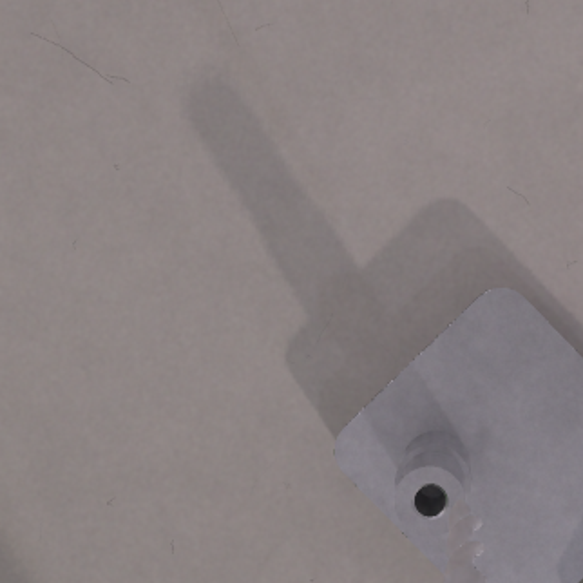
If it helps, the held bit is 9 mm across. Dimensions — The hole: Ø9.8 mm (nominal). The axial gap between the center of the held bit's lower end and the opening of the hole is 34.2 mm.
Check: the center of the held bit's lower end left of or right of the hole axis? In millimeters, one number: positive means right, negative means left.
11
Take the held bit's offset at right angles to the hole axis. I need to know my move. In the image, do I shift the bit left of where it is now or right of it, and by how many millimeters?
Left of it, 11 mm
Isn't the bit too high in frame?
Yes
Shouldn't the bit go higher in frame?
No
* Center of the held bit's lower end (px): (465, 515)
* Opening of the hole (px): (429, 501)
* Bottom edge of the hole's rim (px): (429, 517)
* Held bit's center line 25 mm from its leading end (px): (465, 541)
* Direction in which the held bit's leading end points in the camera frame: [0.00, -0.04, 1.00]
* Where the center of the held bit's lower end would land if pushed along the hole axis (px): (465, 486)
